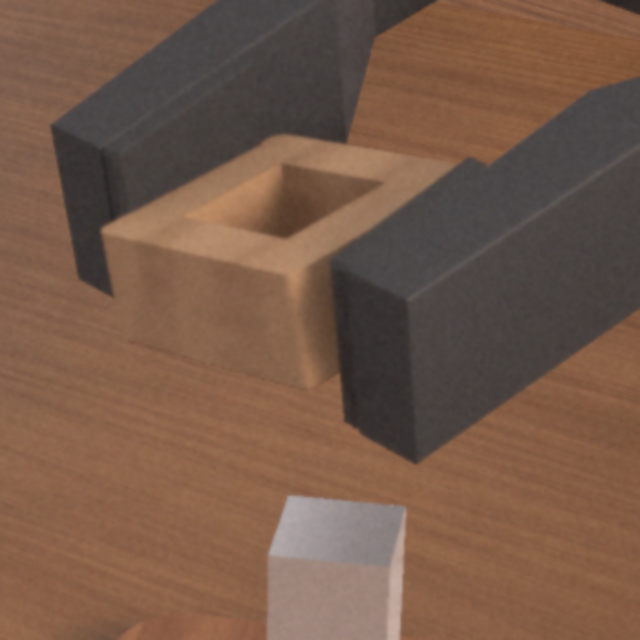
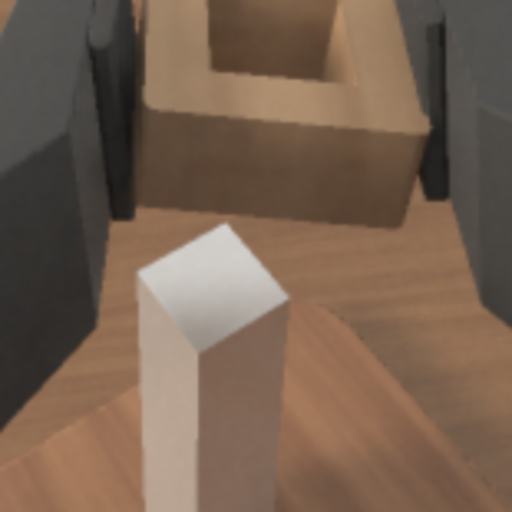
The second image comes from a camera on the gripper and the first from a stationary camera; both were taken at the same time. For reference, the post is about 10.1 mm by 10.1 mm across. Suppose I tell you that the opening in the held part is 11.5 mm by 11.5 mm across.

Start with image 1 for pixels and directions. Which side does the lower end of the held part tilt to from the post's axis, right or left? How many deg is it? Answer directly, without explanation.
9° right
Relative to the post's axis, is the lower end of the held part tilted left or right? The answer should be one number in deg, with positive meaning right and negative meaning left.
9
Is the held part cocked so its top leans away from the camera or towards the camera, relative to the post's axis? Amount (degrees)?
1° away
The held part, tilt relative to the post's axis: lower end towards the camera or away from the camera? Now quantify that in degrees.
1° towards
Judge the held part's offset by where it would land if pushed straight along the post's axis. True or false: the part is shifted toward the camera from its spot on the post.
False
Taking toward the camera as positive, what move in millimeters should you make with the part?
1.7 mm
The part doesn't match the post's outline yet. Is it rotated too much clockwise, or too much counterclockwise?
It's rotated too much clockwise.
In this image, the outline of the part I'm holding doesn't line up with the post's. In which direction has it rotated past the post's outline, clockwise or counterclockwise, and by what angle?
Clockwise, 34°.
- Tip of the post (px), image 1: x=338, y=530
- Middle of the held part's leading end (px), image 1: x=301, y=311
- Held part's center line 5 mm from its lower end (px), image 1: x=292, y=255
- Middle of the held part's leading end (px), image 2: x=259, y=126
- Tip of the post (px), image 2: x=212, y=285
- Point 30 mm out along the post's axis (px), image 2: x=217, y=43
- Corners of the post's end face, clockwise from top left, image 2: x=136, y=272, x=225, y=222, x=289, y=298, x=198, y=354
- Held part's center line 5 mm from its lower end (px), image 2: x=268, y=79
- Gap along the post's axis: 19.6 mm
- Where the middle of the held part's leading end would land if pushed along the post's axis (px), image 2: x=252, y=275
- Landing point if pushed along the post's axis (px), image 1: x=296, y=519
